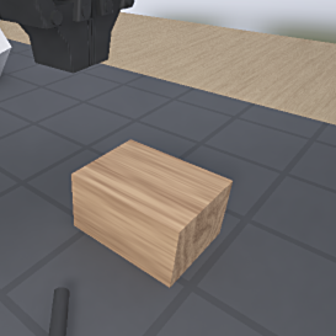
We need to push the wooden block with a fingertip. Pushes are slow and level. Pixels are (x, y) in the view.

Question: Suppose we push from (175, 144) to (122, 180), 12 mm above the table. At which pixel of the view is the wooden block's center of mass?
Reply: (147, 204)

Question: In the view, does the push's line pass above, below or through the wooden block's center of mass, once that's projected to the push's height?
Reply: Above it

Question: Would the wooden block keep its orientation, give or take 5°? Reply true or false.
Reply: false
